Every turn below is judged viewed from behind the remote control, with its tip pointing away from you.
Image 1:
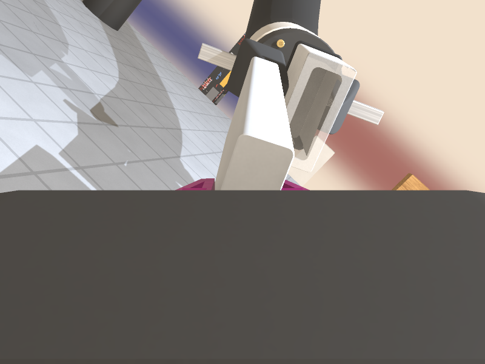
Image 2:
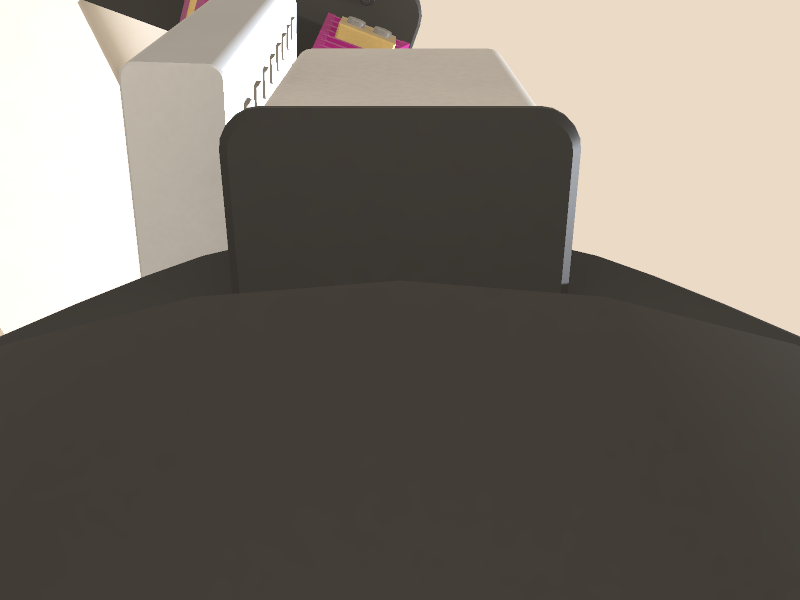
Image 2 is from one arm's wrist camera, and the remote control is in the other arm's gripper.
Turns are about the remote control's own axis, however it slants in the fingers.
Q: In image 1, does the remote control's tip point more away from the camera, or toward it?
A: Away

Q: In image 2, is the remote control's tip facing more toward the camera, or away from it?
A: Toward

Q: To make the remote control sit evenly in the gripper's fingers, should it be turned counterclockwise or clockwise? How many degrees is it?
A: Counterclockwise, 18°

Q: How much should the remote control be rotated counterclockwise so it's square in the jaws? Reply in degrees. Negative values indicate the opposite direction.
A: 18
